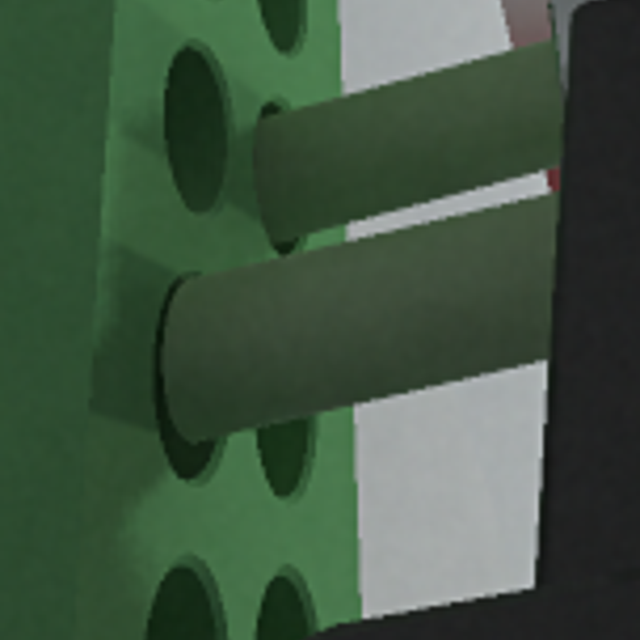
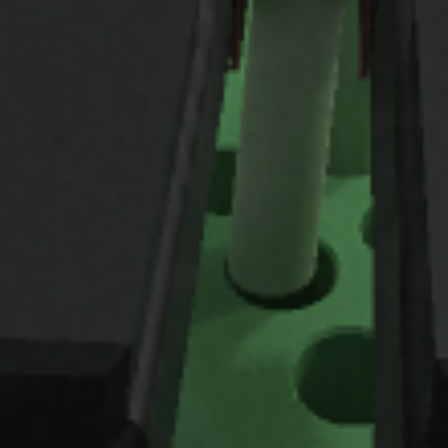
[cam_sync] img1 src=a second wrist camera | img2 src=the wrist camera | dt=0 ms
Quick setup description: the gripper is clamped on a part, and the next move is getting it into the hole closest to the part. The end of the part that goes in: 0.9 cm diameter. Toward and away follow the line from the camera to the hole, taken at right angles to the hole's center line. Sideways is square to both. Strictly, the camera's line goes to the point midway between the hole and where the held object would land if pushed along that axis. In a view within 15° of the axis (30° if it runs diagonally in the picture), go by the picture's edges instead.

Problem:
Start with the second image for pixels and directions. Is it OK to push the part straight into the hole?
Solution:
No. Move the part 1 mm to the right. Then slide it straight in.
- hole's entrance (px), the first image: (195, 375)
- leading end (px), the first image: (193, 358)
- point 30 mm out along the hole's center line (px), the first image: (631, 258)
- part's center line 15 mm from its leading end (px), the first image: (411, 306)
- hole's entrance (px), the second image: (282, 267)
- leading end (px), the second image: (271, 263)
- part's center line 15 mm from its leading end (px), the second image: (284, 135)
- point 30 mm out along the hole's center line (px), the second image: (302, 2)
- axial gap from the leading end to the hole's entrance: 0 mm
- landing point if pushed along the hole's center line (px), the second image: (271, 265)
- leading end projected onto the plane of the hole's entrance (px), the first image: (189, 359)
